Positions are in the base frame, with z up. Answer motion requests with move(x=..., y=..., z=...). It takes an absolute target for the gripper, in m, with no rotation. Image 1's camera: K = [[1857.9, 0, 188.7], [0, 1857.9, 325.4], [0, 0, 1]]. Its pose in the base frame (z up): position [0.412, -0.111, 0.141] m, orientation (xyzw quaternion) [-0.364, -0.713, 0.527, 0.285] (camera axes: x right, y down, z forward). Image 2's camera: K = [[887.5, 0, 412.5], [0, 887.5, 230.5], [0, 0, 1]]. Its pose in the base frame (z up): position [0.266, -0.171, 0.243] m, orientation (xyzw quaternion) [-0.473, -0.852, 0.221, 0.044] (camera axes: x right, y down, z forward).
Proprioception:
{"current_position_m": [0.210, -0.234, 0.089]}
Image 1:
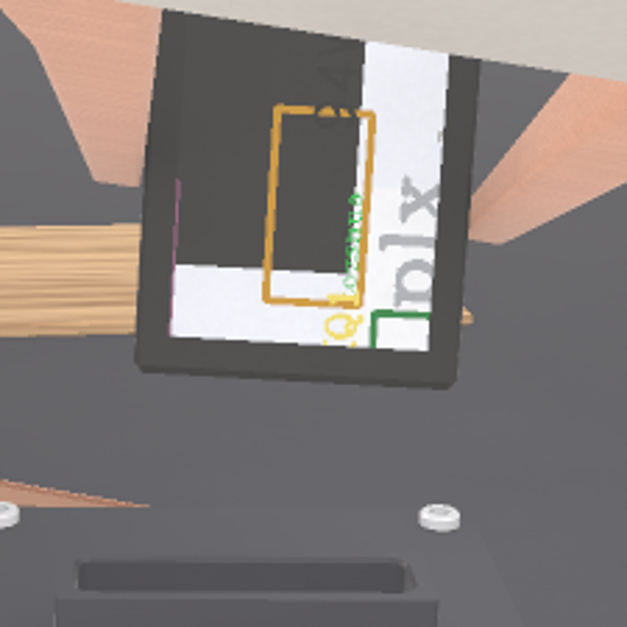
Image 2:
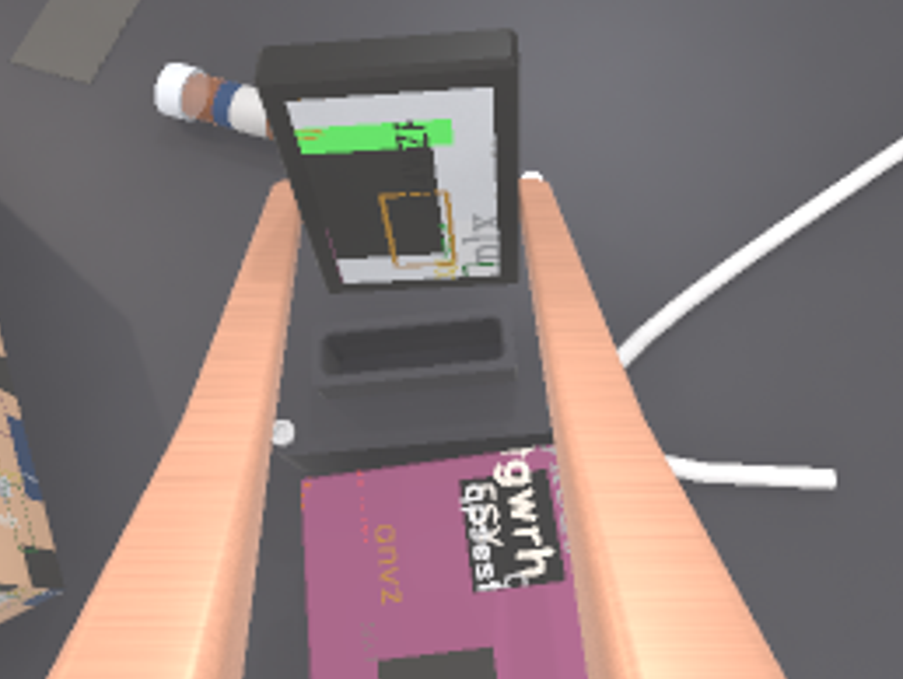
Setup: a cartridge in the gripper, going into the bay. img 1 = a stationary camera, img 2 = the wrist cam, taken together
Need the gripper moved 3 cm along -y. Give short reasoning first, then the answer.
Now at [0.210, -0.234, 0.089]
Move by [0.000, -0.030, 0.000]
x: 0.210 + 0.000 = 0.210
y: -0.234 - 0.030 = -0.264
z: 0.089 + 0.000 = 0.089
So: move(x=0.210, y=-0.264, z=0.089)
